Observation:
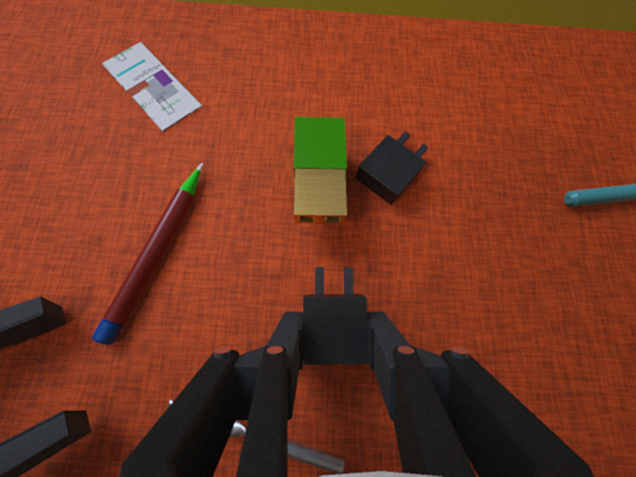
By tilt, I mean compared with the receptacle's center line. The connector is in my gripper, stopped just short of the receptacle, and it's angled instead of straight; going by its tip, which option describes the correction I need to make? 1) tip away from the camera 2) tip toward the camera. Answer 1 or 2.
1

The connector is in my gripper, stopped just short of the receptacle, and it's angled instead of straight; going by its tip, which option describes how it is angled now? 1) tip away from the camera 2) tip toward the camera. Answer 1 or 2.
2

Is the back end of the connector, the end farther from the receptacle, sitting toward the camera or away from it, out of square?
Away from it

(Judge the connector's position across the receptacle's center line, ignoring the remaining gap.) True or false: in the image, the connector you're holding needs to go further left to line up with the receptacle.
True

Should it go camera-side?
No.

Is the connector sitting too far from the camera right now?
No
